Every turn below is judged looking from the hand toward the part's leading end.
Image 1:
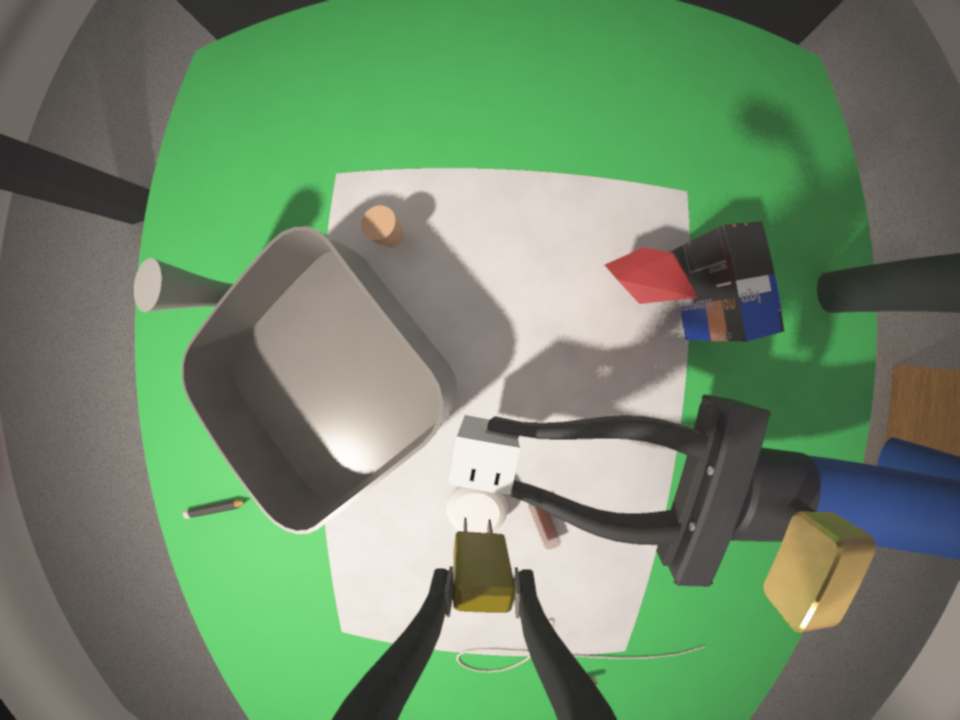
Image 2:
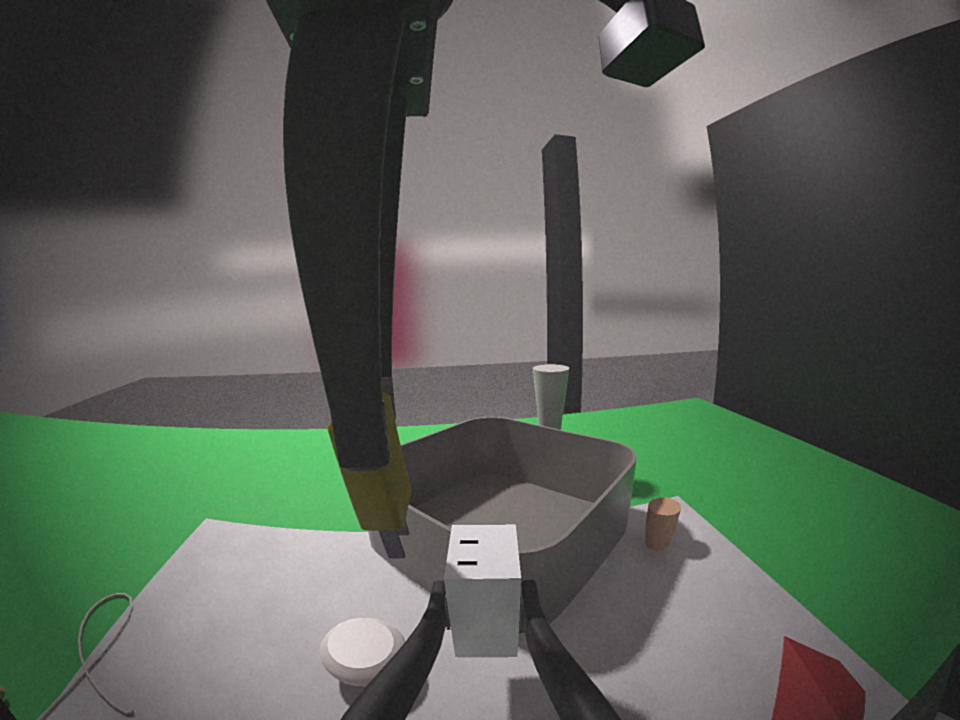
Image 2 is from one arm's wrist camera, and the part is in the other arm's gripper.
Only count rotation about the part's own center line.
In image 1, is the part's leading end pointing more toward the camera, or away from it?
Away
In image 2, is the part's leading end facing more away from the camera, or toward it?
Away
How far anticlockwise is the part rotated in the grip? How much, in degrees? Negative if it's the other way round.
-8.1
